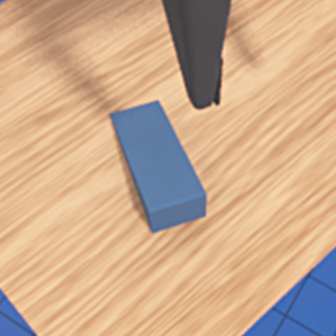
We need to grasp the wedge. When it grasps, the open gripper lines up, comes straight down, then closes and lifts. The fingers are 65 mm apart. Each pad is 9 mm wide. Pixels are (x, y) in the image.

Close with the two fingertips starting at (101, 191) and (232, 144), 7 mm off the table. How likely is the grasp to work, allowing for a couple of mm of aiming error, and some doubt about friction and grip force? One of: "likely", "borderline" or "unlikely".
likely
